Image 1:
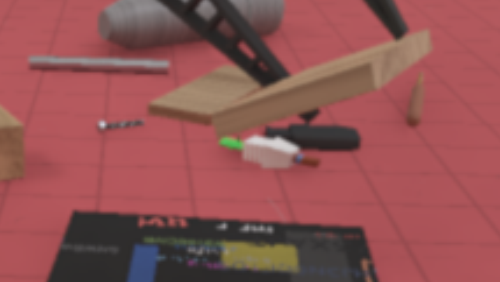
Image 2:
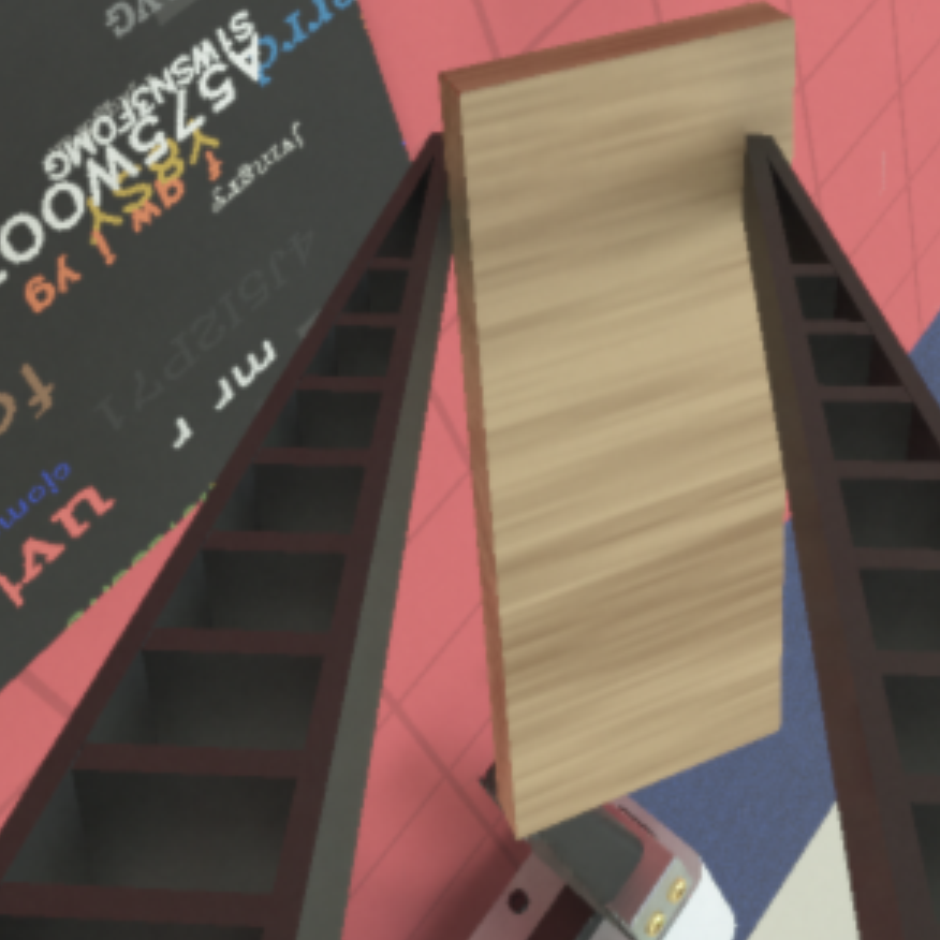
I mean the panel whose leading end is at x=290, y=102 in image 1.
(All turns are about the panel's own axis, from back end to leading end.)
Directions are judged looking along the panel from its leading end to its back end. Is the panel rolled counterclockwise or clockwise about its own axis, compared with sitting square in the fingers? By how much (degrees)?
26 degrees clockwise
